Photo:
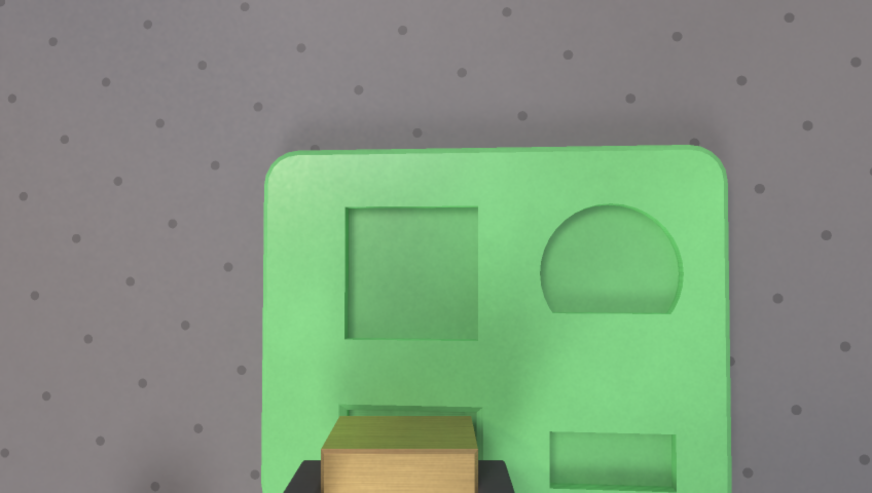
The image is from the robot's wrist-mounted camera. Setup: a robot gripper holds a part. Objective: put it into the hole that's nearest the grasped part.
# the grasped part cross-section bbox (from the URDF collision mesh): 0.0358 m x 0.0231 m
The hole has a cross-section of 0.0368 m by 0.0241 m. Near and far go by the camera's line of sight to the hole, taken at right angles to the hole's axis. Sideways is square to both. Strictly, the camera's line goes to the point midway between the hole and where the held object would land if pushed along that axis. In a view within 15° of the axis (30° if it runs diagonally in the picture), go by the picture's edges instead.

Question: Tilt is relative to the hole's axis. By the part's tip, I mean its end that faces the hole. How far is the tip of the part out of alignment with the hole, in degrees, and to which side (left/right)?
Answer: 5 degrees, left

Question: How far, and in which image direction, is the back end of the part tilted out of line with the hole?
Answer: 5° to the right

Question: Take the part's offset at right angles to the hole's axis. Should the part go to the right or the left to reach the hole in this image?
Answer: The right

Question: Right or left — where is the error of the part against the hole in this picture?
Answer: Left
